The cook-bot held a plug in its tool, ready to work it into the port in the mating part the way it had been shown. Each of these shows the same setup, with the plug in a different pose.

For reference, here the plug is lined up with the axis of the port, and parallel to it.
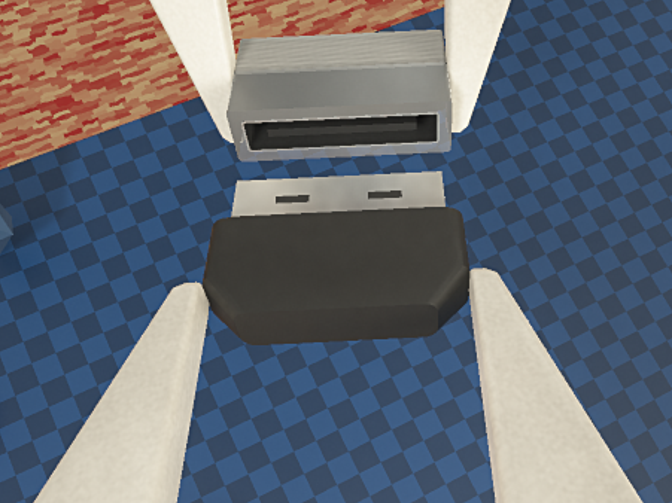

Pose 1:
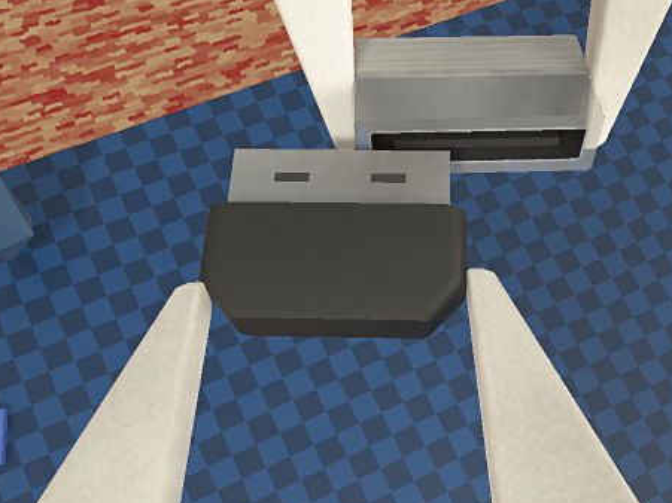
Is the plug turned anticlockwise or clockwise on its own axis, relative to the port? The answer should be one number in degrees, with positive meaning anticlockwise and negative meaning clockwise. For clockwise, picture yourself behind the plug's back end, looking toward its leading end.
+2
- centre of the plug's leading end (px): (343,158)
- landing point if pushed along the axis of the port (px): (344,149)
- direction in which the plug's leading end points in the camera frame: [0.02, -0.93, 0.35]

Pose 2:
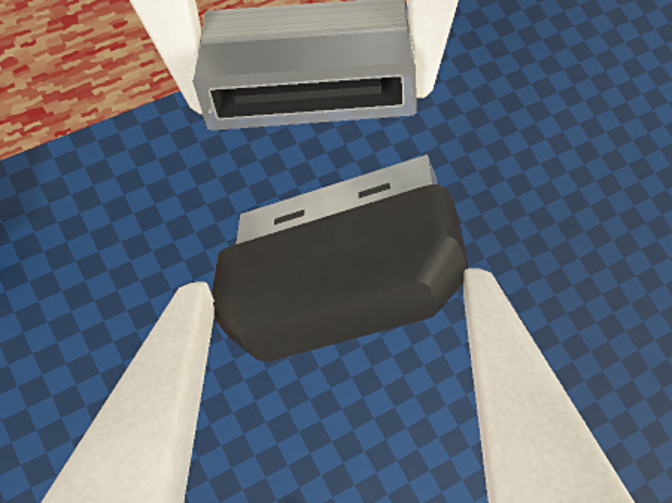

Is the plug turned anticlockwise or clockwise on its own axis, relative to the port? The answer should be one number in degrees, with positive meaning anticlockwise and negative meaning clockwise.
+17
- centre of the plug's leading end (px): (337,195)
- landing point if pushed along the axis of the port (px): (334,117)
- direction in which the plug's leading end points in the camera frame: [-0.07, -0.75, 0.66]

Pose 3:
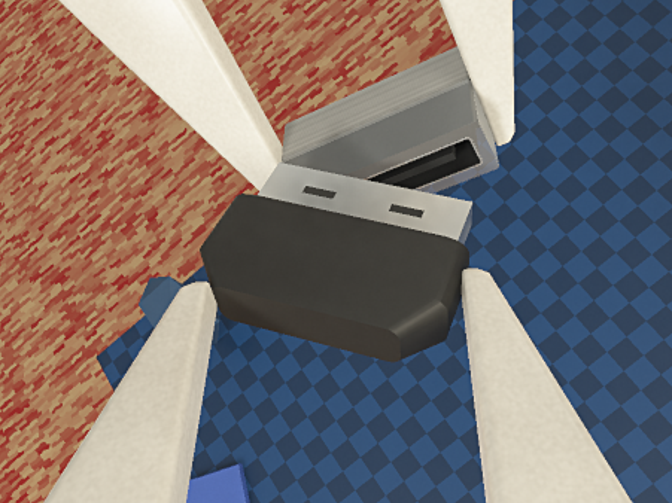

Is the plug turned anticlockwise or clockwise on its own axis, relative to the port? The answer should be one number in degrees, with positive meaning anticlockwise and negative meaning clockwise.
-24
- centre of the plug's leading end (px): (374,192)
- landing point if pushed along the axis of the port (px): (373,163)
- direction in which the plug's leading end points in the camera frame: [0.31, -0.76, 0.57]

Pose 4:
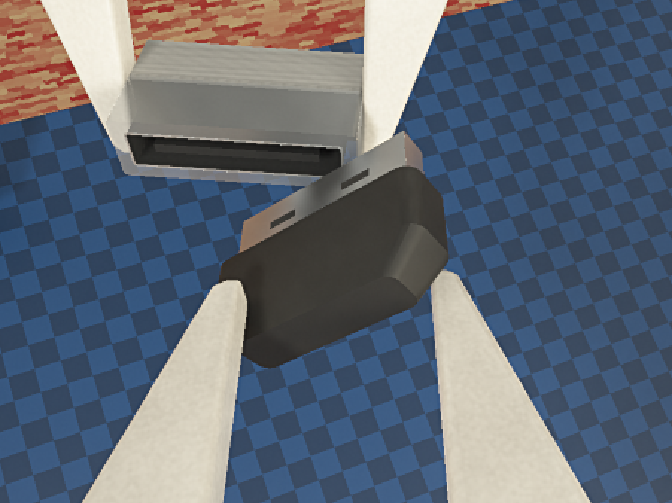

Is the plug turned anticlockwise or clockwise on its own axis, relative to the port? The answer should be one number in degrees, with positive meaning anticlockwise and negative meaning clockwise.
+36
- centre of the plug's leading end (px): (328,187)
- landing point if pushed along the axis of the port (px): (329,181)
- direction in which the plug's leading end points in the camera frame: [-0.04, -0.80, 0.60]

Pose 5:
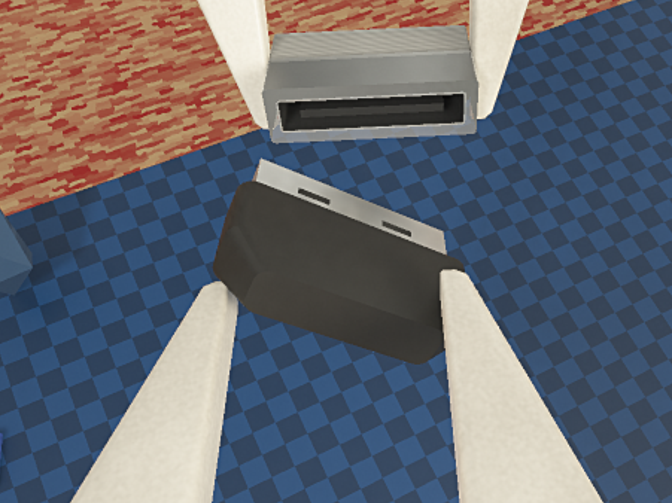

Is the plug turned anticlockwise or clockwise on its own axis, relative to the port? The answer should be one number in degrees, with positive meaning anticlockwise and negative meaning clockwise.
-29
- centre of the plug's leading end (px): (350,207)
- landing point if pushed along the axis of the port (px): (352,139)
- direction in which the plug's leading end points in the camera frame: [-0.05, -0.67, 0.74]

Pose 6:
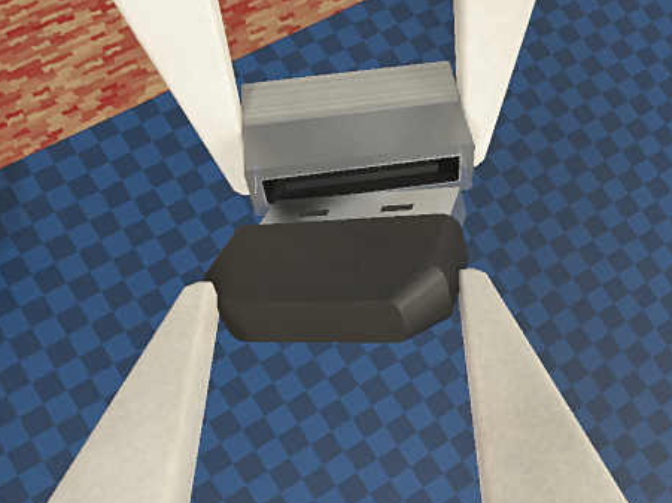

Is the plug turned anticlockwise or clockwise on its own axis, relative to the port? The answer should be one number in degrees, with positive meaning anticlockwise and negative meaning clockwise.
+14
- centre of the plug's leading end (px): (367,206)
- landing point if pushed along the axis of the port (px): (363,179)
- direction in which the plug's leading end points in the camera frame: [0.25, -0.68, 0.69]

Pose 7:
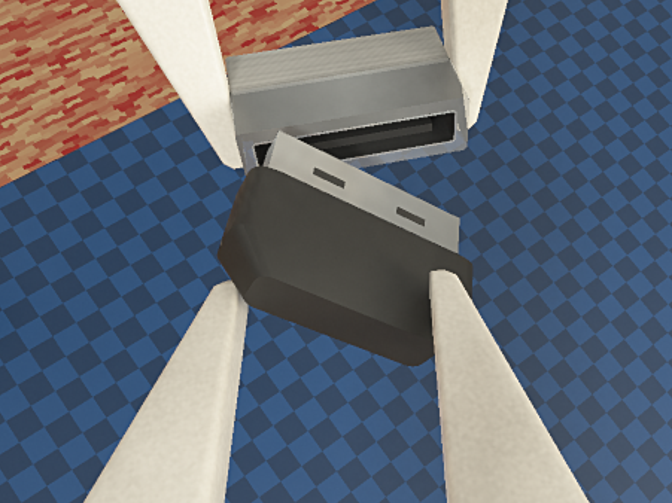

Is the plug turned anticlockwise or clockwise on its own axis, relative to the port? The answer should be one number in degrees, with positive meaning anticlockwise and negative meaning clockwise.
-32
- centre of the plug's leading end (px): (367,185)
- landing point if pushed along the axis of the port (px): (357,154)
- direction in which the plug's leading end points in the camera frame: [0.08, -0.80, 0.59]
